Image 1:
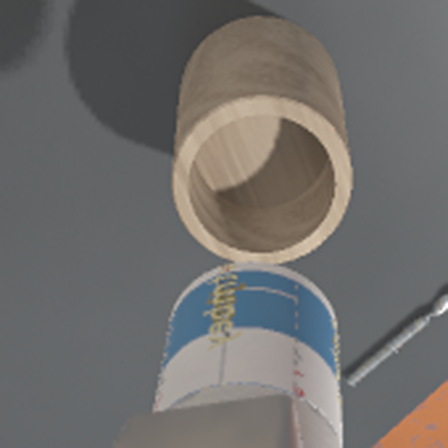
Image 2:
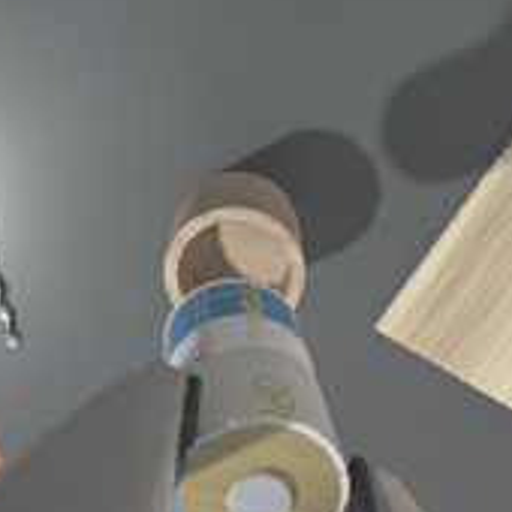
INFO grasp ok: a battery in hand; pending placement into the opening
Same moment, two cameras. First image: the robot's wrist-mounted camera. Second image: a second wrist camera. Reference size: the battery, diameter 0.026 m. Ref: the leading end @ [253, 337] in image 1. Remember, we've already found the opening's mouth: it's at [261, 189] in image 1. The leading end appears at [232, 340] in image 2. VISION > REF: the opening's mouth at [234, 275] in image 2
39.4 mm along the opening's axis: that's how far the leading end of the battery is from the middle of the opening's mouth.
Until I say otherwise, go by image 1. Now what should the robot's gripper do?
Swing the battery's rear end 3° to the right and 5° further from the camera, pivoting on its leading end. Shift the battery 1.7 mm to the right and 1.1 mm nearer to the camera. Then slide it straight in.
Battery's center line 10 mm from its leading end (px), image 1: [250, 377]
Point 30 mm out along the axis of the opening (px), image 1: [263, 292]
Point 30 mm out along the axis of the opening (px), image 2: [232, 329]
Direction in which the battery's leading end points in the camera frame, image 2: [-0.10, -0.36, 0.93]
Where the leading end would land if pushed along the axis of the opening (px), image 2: [235, 266]
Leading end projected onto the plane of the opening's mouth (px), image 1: [252, 194]
